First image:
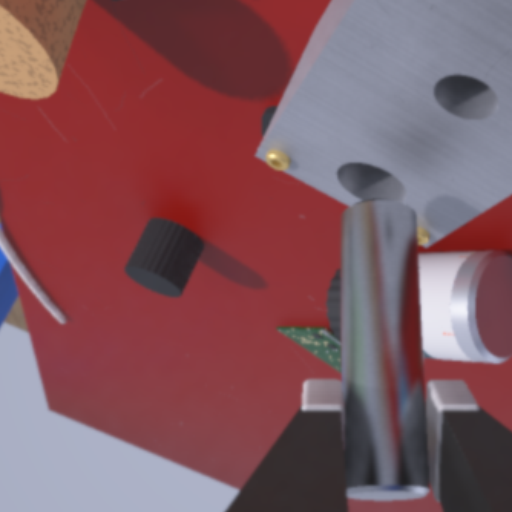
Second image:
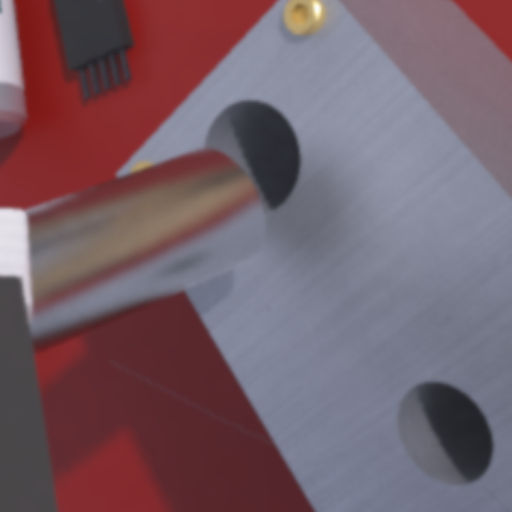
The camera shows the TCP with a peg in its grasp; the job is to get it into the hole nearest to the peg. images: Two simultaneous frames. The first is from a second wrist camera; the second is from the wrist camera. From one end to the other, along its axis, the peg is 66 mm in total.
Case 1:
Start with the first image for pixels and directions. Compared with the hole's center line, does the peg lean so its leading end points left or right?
Left

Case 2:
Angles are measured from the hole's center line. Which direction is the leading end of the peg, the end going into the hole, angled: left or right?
left

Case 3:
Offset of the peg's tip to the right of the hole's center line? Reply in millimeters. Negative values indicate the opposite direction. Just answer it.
+4.3

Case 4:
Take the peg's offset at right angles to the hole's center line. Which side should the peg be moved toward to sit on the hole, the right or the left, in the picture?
left

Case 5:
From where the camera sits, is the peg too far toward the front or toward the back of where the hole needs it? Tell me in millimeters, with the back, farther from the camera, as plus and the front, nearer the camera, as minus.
-6.7 mm

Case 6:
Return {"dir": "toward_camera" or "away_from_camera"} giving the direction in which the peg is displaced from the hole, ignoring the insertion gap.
{"dir": "toward_camera"}
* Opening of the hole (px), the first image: (371, 184)
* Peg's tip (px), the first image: (378, 214)
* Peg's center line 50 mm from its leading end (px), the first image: (384, 419)
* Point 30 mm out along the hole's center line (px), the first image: (330, 287)
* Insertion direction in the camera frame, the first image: [0.35, -0.88, 0.33]
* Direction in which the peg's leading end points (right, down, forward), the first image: [0.00, -0.94, 0.35]
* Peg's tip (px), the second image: (224, 203)
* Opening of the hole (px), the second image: (250, 156)
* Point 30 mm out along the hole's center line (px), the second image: (125, 150)
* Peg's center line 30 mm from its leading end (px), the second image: (69, 264)
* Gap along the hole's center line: 10.5 mm
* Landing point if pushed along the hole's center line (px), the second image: (265, 203)
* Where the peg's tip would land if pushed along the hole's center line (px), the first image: (392, 178)
